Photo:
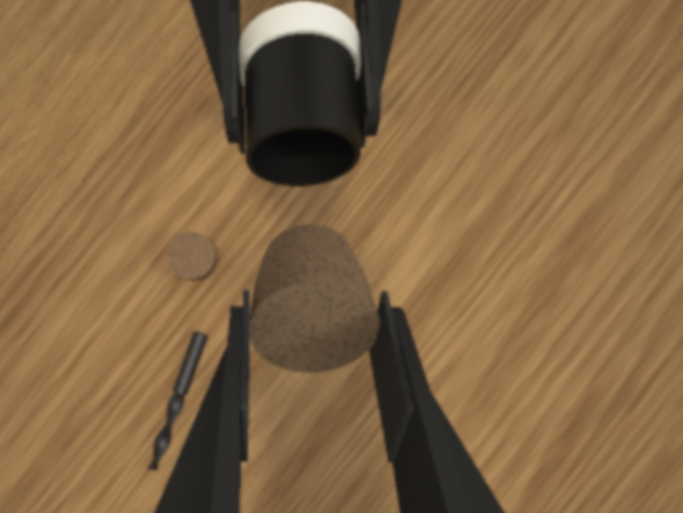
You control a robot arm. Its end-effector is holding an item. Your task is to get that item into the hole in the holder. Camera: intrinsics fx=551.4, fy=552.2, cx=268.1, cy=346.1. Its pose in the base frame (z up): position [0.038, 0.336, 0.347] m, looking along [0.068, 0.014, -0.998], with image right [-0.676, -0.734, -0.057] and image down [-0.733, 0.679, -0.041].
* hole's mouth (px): (302, 158)
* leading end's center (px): (307, 261)
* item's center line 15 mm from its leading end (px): (311, 302)
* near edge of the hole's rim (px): (301, 128)
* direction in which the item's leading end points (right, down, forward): [-0.01, -0.74, 0.67]
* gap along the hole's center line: 29.4 mm
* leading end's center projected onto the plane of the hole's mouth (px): (303, 153)
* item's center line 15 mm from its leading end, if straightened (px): (309, 319)

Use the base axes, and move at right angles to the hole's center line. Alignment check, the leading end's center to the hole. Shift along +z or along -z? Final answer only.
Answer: -z

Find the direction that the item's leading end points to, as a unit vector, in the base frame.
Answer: [0.60, -0.49, -0.64]

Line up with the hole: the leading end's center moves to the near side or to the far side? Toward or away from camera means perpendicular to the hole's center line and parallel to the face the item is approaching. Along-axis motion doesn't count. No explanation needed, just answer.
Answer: far side

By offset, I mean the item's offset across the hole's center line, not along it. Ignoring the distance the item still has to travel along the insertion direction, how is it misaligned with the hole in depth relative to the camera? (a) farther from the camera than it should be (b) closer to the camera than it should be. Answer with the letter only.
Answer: b

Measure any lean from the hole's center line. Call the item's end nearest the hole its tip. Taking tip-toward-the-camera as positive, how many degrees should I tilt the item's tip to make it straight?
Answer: 31 degrees

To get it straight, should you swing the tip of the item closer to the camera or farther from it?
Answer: closer

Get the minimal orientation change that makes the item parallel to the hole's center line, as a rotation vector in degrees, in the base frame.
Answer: [-20, -23, -1]

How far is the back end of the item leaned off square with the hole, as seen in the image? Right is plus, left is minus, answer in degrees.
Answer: 2°

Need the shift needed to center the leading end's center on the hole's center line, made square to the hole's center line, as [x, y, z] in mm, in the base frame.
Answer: [-0.2, 0.4, -2.5]
